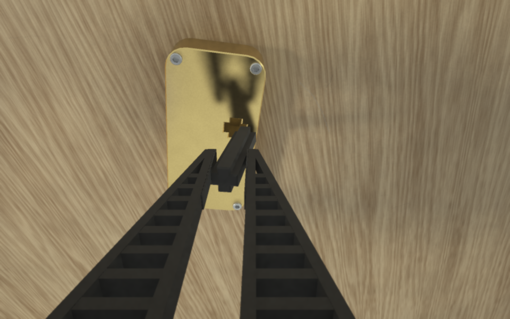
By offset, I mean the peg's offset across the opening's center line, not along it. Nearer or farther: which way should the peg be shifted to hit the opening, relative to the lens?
Nearer
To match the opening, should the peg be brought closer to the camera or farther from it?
Closer
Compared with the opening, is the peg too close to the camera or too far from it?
Too far
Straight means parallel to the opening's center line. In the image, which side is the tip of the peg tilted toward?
Right
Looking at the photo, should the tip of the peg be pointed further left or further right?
It should be pointed further left.
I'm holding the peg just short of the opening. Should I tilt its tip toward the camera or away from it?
Toward the camera.
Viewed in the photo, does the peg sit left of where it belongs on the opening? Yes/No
No
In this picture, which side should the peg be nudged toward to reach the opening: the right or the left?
It should be nudged toward the left.
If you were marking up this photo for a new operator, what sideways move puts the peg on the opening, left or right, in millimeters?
Left, 5.8 mm
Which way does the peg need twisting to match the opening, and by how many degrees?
Clockwise, 8.2°
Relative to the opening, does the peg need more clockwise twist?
Yes.
